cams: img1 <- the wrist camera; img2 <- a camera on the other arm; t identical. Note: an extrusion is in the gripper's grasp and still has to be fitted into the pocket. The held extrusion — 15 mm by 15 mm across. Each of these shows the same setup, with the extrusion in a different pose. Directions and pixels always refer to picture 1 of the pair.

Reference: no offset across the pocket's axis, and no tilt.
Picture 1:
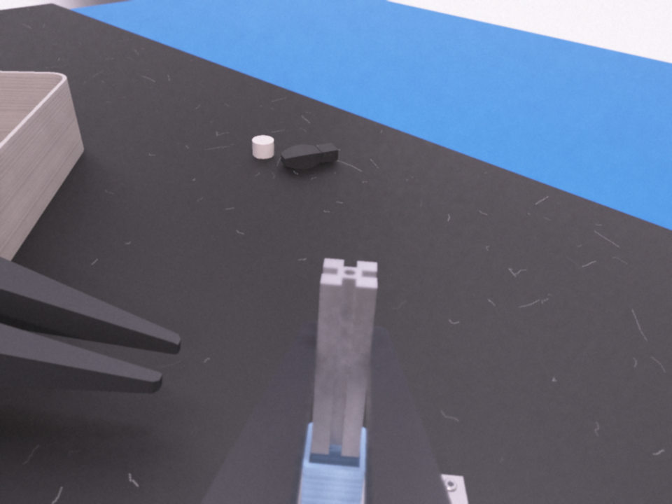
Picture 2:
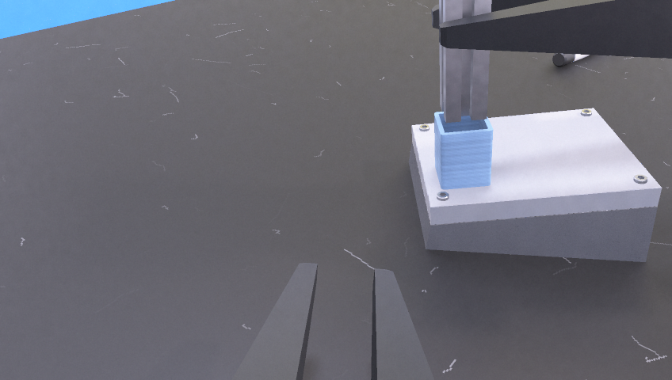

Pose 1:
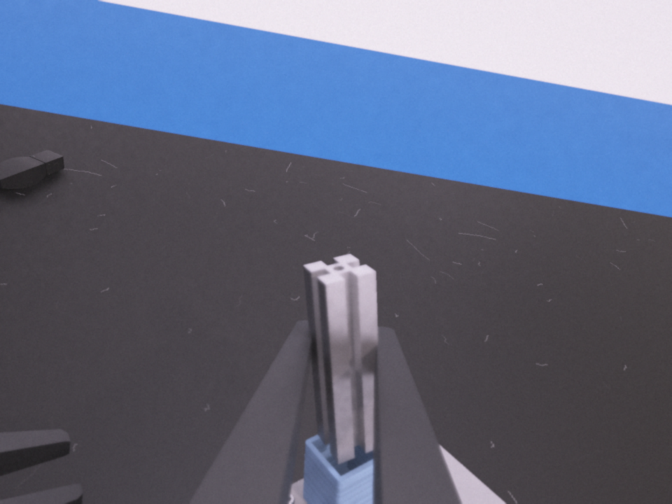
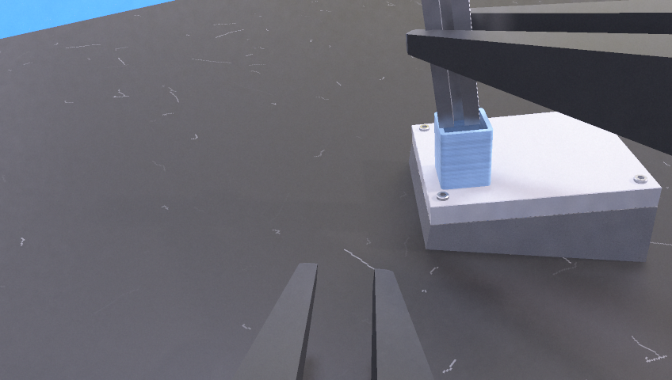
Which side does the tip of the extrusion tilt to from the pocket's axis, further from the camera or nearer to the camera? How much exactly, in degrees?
Nearer, 3 deg

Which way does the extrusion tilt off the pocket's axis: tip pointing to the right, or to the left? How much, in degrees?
Right, 7 deg
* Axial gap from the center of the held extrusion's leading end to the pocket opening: 2 mm

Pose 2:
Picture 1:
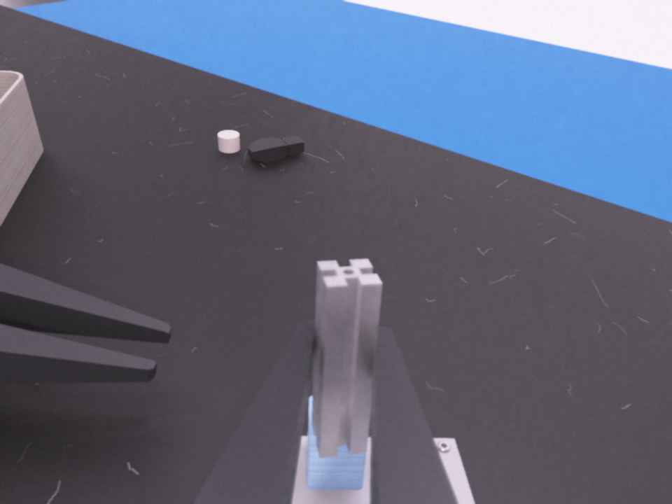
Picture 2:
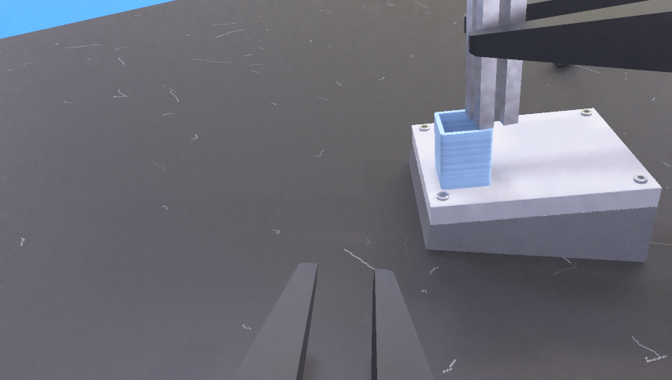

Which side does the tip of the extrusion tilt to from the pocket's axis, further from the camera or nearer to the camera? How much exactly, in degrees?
0 deg

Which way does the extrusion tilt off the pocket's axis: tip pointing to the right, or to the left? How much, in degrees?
0 deg
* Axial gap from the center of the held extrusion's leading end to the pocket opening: 0 mm

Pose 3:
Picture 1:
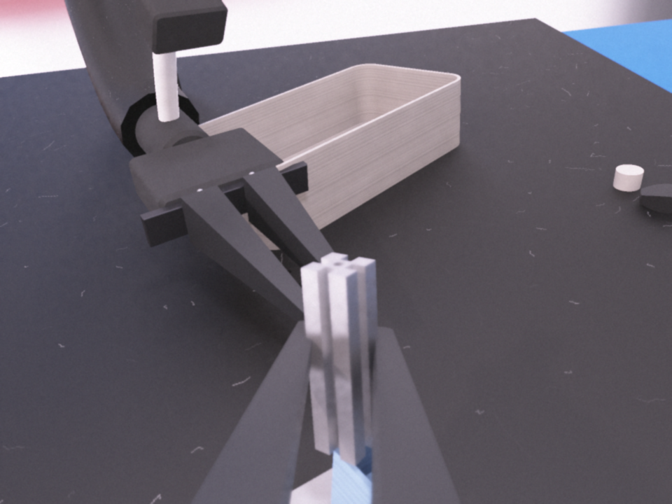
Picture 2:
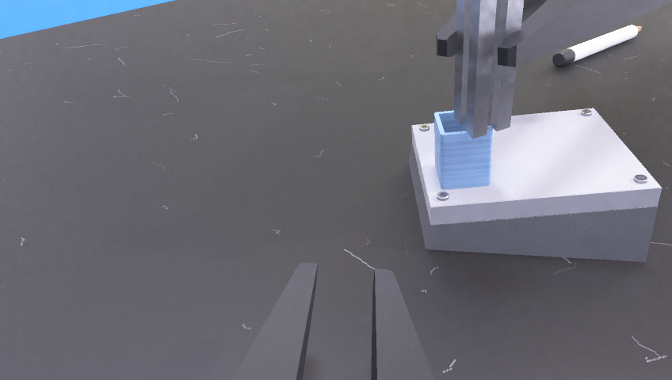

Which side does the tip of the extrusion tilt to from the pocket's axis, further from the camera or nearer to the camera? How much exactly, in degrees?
Nearer, 7 deg

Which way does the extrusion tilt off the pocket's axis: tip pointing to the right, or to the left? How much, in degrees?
Right, 6 deg
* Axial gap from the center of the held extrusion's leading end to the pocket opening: 2 mm
